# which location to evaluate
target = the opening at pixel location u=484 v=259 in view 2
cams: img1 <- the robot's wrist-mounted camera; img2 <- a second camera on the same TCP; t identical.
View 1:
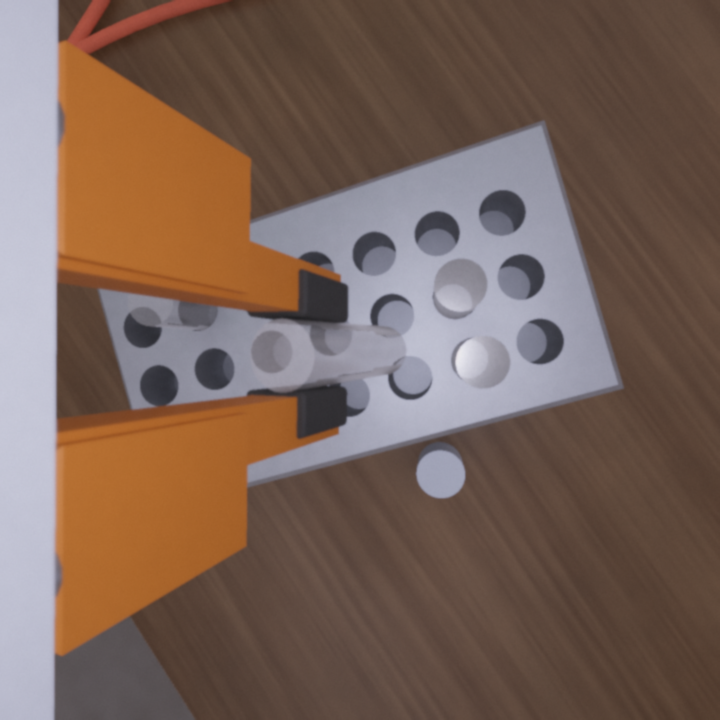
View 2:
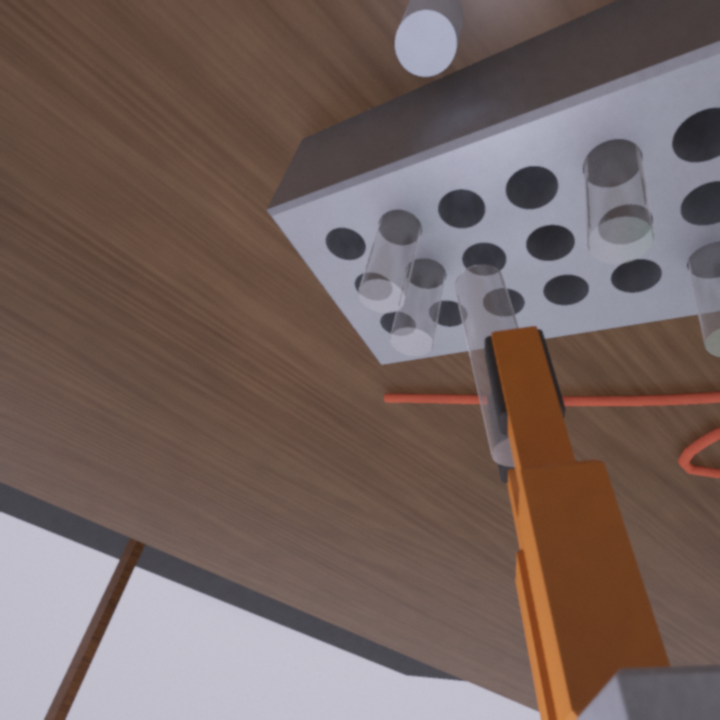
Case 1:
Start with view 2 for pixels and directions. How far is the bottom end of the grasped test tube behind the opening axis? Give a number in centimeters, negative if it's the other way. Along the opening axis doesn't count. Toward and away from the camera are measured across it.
-1.06
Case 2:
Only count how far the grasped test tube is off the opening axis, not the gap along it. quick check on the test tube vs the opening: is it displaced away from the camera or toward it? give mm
toward the camera, 10.6 mm
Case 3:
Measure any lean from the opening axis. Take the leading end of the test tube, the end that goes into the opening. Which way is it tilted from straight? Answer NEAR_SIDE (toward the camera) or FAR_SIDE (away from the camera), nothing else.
FAR_SIDE
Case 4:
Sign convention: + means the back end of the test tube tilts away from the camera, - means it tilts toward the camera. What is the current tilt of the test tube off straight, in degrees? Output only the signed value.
-3
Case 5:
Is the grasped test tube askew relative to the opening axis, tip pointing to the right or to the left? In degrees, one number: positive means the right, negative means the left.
-14
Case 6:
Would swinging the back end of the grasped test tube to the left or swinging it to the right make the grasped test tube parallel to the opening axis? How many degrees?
left, 14 degrees
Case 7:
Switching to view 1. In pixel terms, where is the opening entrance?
(392, 315)
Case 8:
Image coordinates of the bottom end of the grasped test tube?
(384, 350)
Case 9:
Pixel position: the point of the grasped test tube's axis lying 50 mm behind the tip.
(291, 355)
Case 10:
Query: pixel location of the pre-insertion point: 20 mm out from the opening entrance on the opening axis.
(386, 311)
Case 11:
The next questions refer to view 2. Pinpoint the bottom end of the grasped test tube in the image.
(478, 281)
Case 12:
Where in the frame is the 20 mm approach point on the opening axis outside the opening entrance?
(478, 306)
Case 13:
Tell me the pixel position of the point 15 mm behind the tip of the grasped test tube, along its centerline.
(488, 320)
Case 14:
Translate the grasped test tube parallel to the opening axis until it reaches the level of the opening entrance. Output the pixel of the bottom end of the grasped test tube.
(484, 232)
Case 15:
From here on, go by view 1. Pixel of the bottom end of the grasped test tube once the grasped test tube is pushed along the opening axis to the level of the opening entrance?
(390, 350)
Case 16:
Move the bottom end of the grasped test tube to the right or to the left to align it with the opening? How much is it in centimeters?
right, 0.05 cm
